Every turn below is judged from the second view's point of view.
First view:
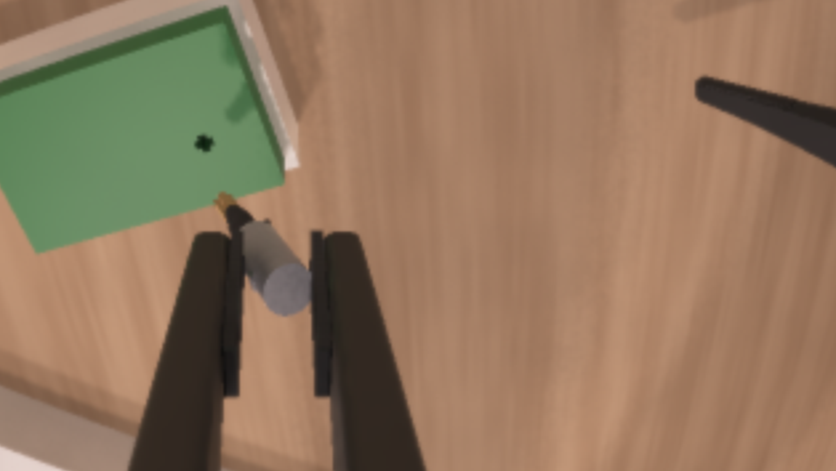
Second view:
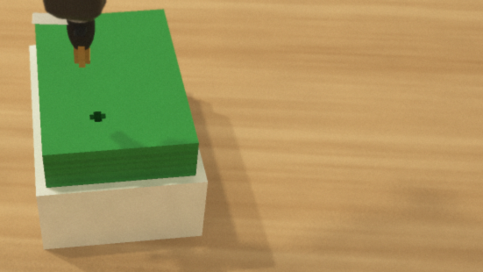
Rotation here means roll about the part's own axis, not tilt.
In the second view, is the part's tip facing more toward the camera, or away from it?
away
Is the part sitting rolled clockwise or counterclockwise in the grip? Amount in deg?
counterclockwise, 13 degrees
